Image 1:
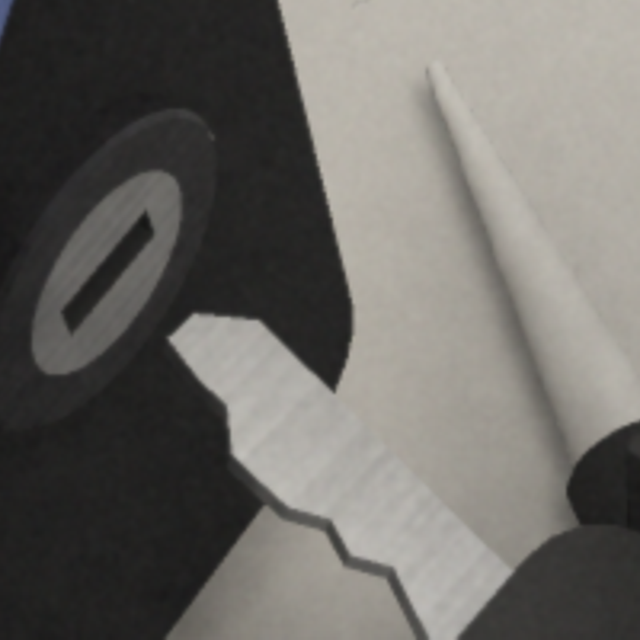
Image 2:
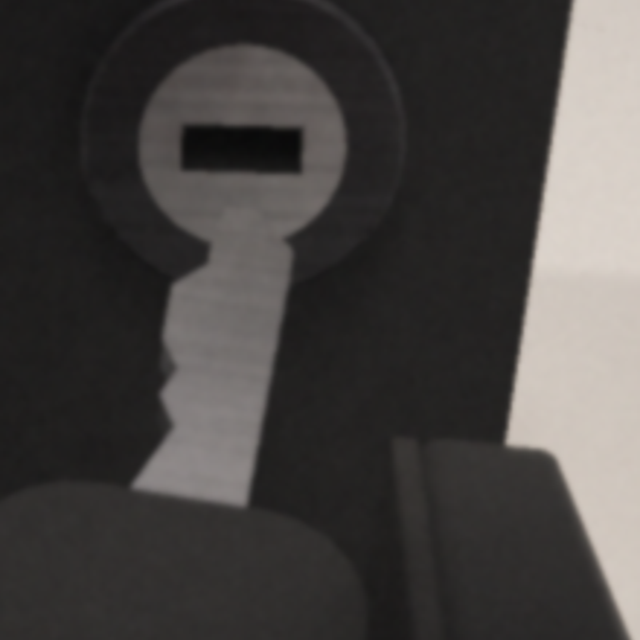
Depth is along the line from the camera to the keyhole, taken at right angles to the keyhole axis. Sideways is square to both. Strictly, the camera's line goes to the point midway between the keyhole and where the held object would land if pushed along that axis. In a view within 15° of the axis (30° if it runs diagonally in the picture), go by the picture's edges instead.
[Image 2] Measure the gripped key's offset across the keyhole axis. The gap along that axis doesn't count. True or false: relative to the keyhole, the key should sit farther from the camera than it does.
False
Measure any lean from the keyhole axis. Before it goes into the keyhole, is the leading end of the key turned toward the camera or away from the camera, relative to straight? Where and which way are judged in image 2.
toward
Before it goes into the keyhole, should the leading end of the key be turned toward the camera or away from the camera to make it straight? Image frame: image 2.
away
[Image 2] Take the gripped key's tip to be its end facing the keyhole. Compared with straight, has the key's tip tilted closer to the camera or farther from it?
Closer to the camera.
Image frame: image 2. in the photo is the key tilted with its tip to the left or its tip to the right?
right
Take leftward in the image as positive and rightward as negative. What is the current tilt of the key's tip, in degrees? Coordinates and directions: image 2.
-7°
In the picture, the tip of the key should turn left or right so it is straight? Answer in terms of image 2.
left
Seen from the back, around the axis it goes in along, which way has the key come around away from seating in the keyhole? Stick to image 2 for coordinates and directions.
Clockwise
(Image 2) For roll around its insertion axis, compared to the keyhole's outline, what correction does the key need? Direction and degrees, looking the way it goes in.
Counterclockwise 4°
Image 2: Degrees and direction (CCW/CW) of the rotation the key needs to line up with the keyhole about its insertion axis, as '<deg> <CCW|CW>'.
4 CCW
